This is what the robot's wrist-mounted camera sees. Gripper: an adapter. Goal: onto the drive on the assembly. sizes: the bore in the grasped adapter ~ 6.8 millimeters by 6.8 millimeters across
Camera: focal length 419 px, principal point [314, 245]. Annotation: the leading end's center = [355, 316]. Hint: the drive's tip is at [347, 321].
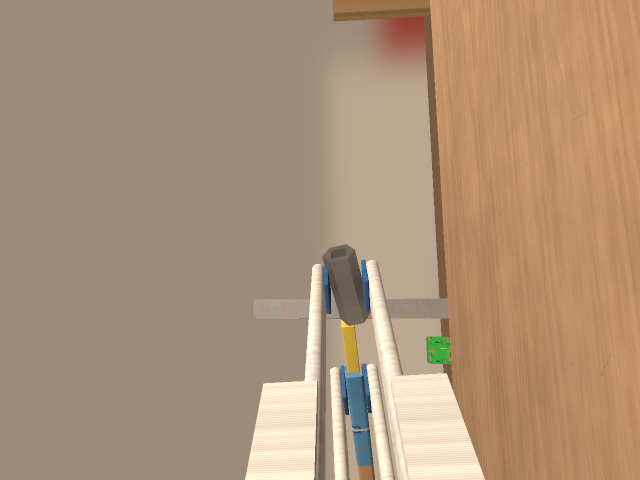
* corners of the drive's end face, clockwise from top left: [342, 318], [352, 317], [353, 324], [342, 325]
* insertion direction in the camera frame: [0.13, 0.89, 0.44]
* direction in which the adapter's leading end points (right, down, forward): [0.25, 0.84, 0.47]
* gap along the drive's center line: 4.1 mm
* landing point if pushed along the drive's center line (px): [356, 323]
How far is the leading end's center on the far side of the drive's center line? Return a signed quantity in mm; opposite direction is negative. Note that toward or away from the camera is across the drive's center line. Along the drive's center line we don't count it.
-2.2
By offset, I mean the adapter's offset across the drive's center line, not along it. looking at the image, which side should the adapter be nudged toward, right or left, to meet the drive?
left
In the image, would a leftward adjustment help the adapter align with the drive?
Yes
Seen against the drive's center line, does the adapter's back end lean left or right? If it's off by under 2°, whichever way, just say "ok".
left
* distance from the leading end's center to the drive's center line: 4.6 mm
